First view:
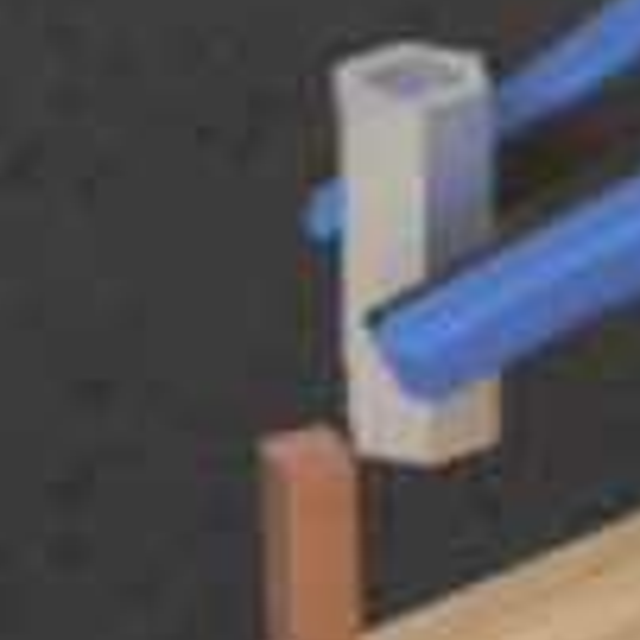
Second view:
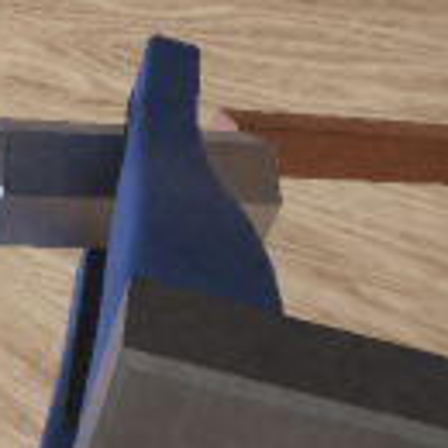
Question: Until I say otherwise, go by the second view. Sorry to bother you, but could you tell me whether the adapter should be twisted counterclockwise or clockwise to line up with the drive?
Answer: Clockwise
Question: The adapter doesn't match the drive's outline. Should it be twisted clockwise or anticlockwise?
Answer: clockwise
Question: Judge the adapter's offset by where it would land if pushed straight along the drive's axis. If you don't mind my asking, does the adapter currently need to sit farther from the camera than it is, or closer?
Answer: farther
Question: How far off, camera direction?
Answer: 8.7 mm too close to the camera.
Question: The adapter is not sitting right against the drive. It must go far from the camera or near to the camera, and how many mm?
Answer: Far from the camera, by 8.7 mm.
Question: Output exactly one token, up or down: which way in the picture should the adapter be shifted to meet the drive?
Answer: up
